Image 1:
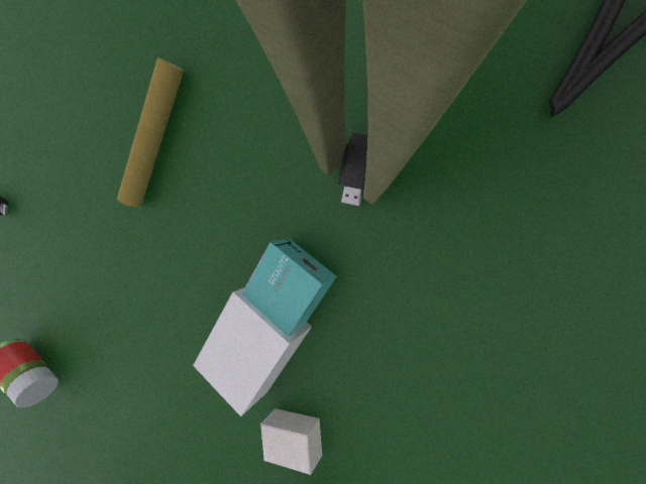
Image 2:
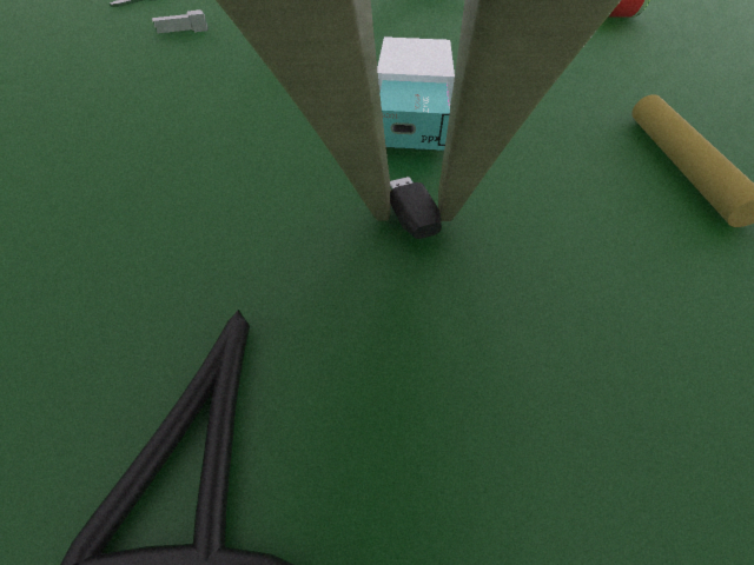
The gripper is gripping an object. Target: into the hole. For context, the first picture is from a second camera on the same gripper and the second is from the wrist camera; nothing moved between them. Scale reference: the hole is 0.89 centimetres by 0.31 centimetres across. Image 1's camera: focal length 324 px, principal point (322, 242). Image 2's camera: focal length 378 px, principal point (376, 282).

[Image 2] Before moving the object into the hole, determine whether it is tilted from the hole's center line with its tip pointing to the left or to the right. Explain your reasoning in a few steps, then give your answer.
Tip at (399, 181)
20 mm back along its center line: (419, 216)
If it were straight, that would be at (397, 216)
The difference has a component of 22.3 px to the right
At about 3.02 px/mm, that's 22.3 / 3.02 = 7.4 mm
Its tail end leans asin(7.4 / 20) = 22° that way, so its tip points to the left
So: Left

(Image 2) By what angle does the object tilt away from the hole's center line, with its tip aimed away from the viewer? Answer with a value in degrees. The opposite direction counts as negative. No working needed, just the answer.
-1

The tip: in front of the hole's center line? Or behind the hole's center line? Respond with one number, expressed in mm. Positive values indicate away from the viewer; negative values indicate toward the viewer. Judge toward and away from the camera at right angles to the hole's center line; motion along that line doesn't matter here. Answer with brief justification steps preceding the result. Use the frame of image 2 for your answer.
Image 2: tip at (399, 181), hole at (403, 128)
Image 1: tip at (350, 204), hole at (309, 264)
Let g be the gap along the axis, d the offset away from image 2's camera, and s the offset to the right in image 2
s ≈ 0.2 mm
In image 2 it looks 17.9 mm out along the axis: 0.45 g + 0.89 d = 17.9
In image 1 it looks 29.8 mm out along the axis: 0.91 g + 0.39 d + 0.12 s = 29.8
Solving: g = 30.8 mm, d = 4.6 mm
So: 4.6
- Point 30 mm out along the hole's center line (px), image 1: (346, 205)
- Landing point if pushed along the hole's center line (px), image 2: (402, 139)
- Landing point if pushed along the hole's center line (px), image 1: (314, 262)

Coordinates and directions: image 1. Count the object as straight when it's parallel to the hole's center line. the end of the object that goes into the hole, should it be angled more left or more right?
left

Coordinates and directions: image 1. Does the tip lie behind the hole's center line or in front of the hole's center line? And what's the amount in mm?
Behind, 4.5 mm

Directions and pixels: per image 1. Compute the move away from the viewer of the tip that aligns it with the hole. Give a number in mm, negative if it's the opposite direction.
-4.5
